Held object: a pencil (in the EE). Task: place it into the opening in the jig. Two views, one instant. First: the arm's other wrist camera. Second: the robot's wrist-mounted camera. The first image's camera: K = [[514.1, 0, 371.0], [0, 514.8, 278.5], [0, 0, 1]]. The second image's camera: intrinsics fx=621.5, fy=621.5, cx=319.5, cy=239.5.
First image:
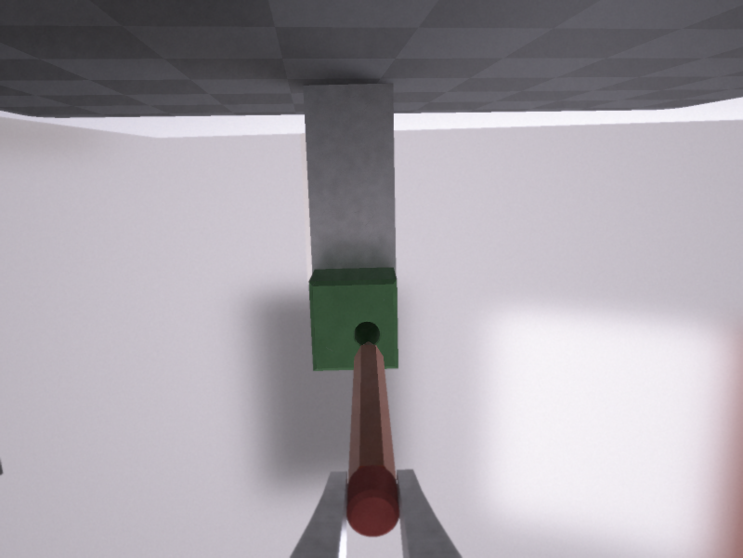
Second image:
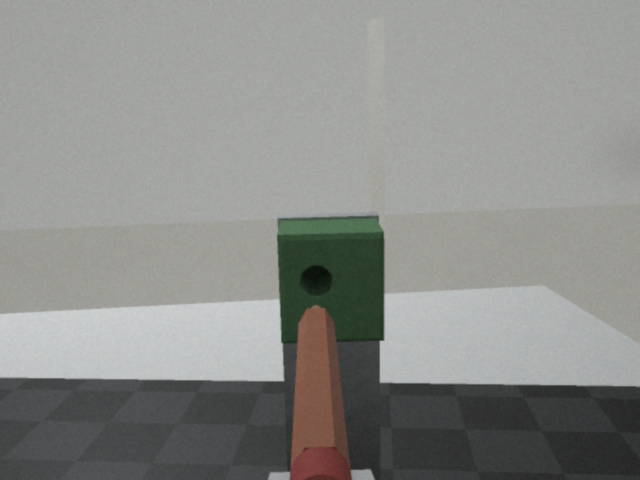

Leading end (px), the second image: (315, 306)
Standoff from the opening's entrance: 20 mm

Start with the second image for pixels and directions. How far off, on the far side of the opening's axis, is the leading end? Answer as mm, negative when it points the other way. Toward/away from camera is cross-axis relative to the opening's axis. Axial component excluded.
3
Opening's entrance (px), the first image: (367, 334)
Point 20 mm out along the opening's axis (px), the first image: (367, 349)
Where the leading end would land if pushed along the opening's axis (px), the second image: (315, 289)
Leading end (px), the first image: (368, 342)
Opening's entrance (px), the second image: (316, 281)
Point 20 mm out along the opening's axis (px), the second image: (317, 297)
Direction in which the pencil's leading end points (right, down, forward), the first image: [-0.01, -0.20, 0.98]
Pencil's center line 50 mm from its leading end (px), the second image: (317, 367)
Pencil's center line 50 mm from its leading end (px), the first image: (369, 395)
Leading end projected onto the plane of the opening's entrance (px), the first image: (367, 327)

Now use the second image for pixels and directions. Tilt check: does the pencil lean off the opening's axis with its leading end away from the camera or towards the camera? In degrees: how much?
0 deg
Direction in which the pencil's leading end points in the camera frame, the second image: [-0.01, -0.20, 0.98]
